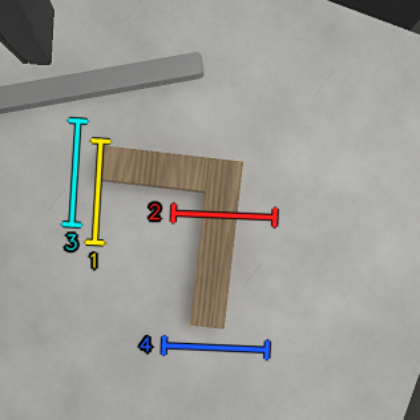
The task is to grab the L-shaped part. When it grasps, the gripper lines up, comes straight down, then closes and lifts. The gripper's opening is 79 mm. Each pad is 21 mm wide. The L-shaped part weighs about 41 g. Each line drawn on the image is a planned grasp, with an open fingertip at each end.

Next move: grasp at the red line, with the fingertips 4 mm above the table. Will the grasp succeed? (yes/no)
yes
